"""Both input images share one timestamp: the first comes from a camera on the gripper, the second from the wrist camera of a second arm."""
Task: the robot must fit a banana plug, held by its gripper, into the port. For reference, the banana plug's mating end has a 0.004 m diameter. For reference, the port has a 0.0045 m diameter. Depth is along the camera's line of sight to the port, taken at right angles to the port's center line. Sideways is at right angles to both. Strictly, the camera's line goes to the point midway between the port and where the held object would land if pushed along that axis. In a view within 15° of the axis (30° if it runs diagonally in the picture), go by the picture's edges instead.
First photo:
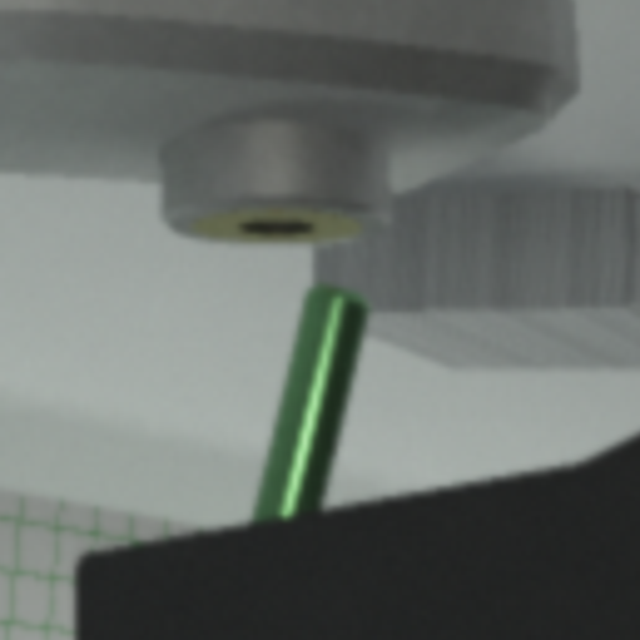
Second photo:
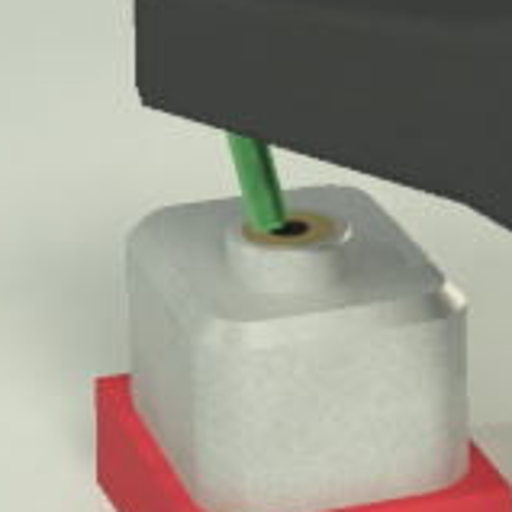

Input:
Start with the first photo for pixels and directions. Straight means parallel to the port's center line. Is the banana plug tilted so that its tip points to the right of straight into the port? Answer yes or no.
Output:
yes

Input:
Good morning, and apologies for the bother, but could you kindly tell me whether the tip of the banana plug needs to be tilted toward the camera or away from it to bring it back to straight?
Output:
Away

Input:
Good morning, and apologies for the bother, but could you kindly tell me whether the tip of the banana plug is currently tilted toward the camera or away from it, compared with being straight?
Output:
Toward

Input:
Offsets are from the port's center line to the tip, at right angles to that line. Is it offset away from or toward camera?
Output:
Away

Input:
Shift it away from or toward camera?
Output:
Toward

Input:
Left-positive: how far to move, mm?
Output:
3.6 mm

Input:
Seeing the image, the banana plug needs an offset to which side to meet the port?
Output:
The left

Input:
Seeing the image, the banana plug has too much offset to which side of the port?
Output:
The right
